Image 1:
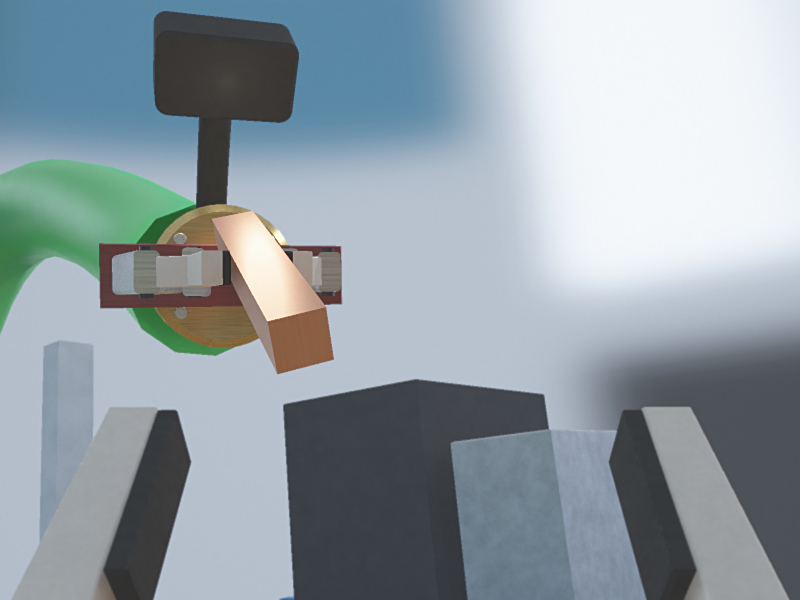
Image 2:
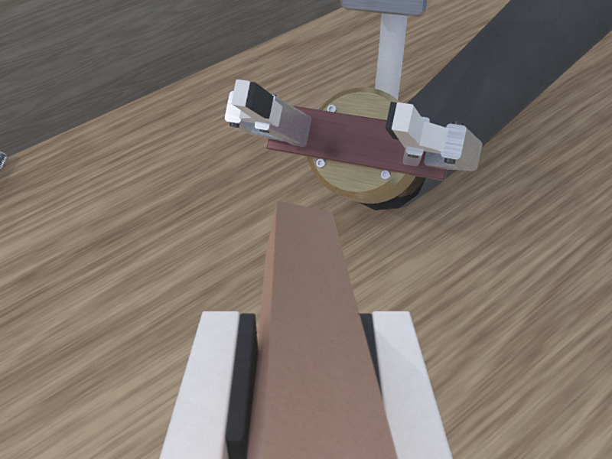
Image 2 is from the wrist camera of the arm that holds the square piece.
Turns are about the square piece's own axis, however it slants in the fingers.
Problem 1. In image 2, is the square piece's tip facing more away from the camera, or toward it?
away
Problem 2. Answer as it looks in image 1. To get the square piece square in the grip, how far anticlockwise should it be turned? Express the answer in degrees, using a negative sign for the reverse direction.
-12
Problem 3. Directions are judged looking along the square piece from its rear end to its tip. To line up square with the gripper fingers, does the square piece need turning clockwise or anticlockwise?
anticlockwise
